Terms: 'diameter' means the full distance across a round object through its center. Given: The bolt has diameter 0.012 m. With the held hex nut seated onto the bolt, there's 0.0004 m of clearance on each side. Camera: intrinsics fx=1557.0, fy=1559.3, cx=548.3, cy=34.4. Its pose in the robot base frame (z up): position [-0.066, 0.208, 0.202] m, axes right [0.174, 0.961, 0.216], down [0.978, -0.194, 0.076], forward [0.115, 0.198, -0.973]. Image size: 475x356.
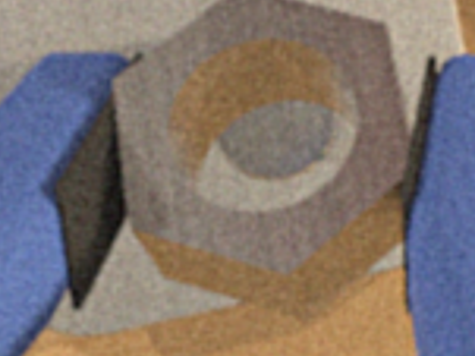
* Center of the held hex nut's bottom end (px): [286, 180]
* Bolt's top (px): [274, 117]
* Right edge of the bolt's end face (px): [339, 115]
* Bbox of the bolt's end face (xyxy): [209, 54, 339, 180]
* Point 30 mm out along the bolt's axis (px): [293, 171]
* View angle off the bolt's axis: 8 degrees
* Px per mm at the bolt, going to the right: 11.3
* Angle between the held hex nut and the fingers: 52 degrees
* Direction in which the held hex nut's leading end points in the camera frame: [0.01, 0.47, 0.88]
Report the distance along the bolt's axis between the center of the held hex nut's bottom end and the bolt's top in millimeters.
Hard to tell from nearly end-on: about 21 to 36 mm. A look from the side would help.
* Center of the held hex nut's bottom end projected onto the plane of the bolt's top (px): [271, 132]
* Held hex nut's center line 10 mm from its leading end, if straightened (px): [294, 205]
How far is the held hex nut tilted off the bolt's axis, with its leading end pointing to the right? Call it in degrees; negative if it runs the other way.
11
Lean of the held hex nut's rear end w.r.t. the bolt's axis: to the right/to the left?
Left
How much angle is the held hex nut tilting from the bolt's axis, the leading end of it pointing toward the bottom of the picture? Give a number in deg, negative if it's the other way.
32
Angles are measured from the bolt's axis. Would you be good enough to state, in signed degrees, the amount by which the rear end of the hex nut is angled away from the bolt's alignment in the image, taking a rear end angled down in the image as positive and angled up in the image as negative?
-32°
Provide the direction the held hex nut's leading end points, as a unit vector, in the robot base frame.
[0.56, 0.09, -0.82]
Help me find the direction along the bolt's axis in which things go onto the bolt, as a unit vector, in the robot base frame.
[0.00, 0.00, -1.00]
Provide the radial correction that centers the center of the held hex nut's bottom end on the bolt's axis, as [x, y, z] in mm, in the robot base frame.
[-1.2, 0.5, 0.0]
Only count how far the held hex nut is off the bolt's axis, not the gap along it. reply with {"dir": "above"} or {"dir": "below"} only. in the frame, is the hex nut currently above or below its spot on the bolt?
{"dir": "below"}
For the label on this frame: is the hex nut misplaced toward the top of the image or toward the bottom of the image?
Bottom
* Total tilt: 35 degrees
